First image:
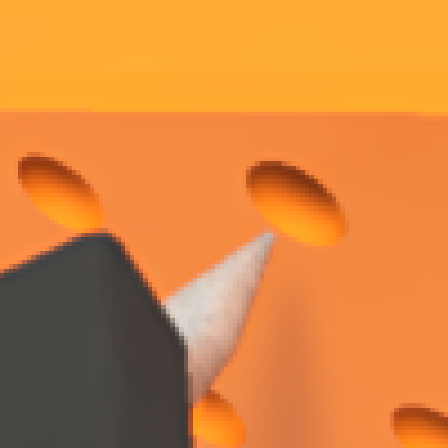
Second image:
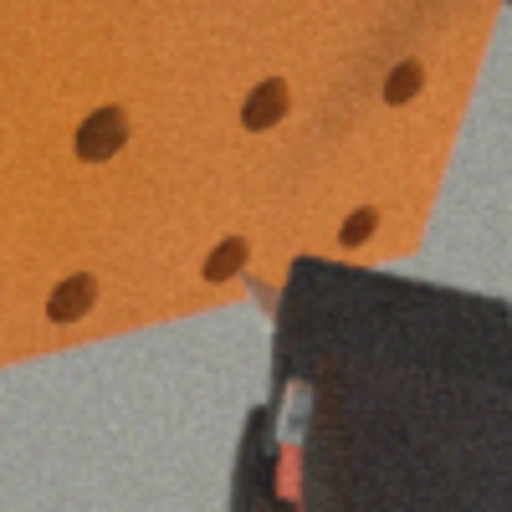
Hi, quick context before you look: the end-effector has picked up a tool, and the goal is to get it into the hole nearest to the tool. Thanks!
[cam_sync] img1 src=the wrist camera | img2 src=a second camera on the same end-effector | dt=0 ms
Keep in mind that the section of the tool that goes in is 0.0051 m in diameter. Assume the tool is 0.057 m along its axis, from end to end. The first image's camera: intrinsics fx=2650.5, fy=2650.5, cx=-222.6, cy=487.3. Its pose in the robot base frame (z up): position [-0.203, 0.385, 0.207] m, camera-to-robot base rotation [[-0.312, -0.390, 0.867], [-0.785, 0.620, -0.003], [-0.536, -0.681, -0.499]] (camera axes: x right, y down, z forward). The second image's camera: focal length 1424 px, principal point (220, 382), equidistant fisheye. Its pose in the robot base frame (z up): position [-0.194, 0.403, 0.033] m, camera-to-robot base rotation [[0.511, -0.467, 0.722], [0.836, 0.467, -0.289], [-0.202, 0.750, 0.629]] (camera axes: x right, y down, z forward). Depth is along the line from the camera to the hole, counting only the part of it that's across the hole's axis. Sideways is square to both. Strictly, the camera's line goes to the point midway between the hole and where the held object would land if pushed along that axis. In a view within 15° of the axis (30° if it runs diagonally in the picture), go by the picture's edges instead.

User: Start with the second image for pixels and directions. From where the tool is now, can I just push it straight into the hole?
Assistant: Yes. It's lined up and straight, so guide it straight in.

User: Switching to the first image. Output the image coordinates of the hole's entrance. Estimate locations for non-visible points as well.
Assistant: (296, 204)

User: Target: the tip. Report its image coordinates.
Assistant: (270, 236)

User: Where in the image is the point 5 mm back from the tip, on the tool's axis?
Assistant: (224, 296)

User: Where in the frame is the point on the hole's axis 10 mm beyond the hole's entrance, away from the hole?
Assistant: (203, 323)

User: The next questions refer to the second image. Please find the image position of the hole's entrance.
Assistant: (227, 259)

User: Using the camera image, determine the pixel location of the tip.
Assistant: (241, 273)

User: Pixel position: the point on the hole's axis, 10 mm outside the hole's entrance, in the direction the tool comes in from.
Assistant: (279, 311)

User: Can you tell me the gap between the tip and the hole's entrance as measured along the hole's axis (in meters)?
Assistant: 0.003

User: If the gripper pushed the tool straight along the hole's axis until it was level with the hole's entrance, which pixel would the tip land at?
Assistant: (227, 259)

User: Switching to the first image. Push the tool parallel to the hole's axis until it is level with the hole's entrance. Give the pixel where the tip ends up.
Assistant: (296, 203)
